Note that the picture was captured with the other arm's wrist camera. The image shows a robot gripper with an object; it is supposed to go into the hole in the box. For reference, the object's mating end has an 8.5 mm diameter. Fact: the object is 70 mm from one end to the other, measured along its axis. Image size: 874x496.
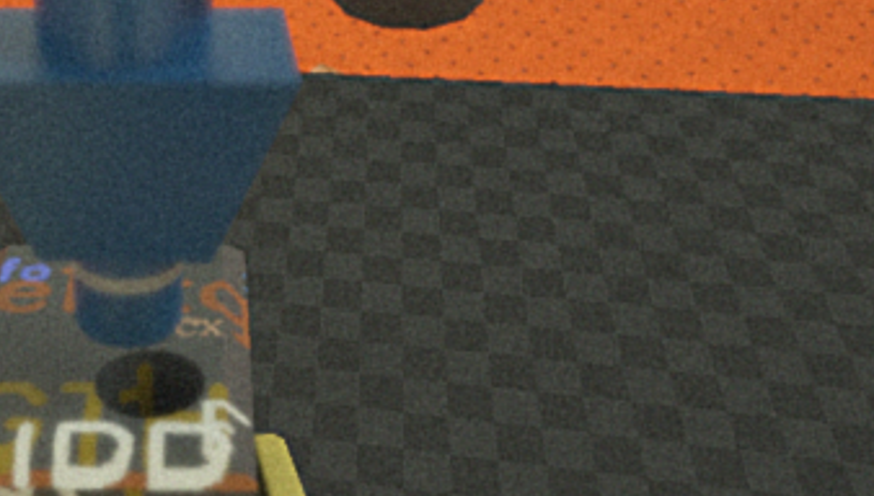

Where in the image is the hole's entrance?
(149, 382)
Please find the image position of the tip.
(128, 317)
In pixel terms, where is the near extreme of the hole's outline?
(151, 418)
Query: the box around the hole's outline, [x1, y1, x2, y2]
[93, 349, 204, 418]
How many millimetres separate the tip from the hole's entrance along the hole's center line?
6.4 mm
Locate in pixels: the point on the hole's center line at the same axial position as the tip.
(145, 315)
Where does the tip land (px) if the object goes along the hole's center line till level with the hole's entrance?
(132, 385)
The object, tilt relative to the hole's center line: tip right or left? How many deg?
2° left
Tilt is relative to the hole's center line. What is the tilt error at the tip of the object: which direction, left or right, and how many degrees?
Left, 2°
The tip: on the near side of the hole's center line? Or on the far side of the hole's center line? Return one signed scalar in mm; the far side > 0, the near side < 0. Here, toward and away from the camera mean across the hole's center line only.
-0.2
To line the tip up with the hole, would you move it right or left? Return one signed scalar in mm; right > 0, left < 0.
1.4
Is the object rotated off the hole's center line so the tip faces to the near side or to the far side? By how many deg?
0°
